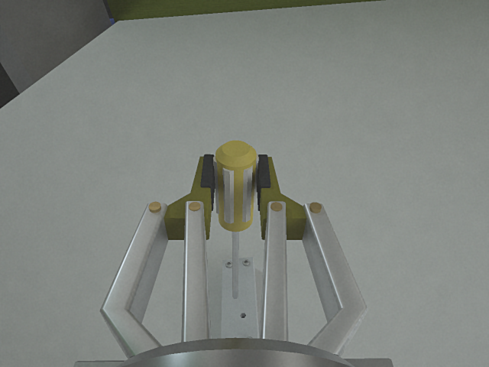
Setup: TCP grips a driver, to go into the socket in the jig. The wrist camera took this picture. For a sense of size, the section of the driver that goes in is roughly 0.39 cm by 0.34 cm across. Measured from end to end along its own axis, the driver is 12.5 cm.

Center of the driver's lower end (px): [235, 296]
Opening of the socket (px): [243, 315]
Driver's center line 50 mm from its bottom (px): [235, 252]
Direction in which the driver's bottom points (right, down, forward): [-0.02, 0.74, 0.68]
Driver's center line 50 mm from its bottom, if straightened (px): [222, 252]
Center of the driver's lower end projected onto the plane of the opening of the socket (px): [239, 310]

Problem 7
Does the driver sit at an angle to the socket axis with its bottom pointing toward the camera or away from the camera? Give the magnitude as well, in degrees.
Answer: Away, 3°

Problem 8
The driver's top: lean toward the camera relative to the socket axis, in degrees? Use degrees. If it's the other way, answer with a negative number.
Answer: 3

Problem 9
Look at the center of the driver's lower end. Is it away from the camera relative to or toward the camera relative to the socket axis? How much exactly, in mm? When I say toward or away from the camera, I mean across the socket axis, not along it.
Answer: Away, 4 mm

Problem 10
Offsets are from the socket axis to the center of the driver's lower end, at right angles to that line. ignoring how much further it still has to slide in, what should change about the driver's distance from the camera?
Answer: make it closer

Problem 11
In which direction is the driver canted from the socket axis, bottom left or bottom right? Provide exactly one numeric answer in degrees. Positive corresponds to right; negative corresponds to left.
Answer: -8

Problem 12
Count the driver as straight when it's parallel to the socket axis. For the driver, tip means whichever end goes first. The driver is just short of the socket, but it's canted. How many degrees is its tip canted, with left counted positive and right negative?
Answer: +8°

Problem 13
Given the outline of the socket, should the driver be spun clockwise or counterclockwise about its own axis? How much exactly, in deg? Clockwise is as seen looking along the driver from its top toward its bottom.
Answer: Hard to tell from this view: somewhere between 33° clockwise and 12° counterclockwise. A closer look or another angle would help.
